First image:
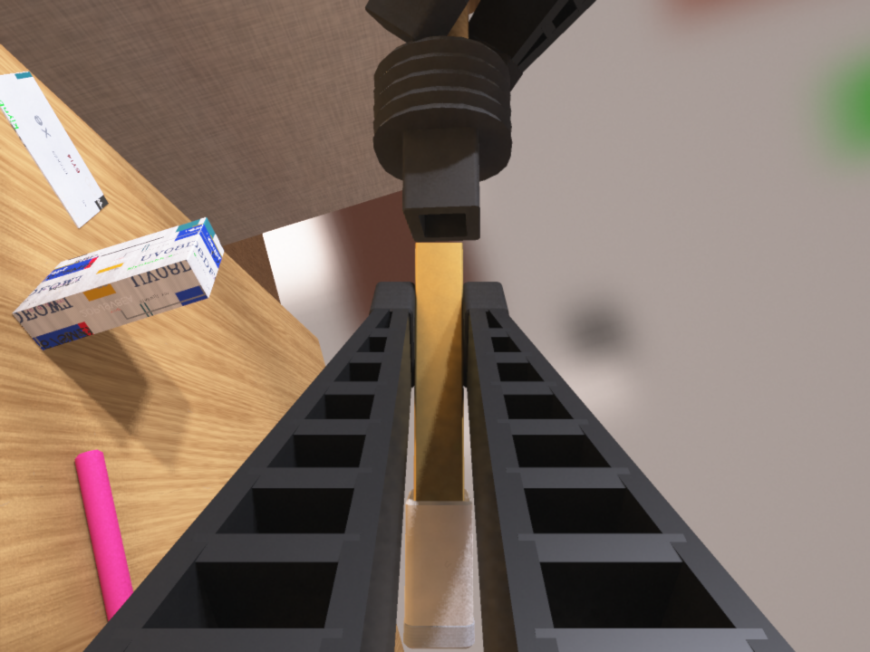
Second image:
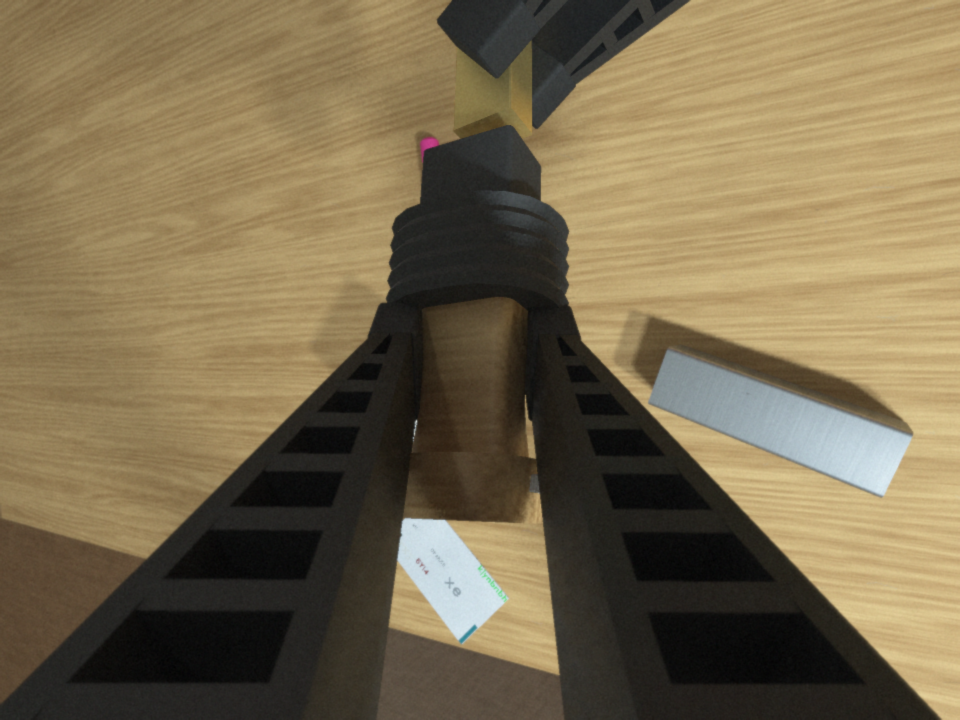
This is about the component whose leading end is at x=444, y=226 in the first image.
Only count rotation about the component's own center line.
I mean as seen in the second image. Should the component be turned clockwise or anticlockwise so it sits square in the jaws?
Clockwise
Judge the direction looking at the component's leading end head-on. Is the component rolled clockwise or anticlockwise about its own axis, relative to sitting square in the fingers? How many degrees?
28° clockwise
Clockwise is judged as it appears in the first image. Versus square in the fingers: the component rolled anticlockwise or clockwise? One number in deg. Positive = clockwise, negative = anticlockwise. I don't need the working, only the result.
+28
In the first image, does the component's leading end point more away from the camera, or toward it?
Toward
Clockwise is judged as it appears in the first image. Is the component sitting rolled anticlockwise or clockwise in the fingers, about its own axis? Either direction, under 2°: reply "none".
Clockwise
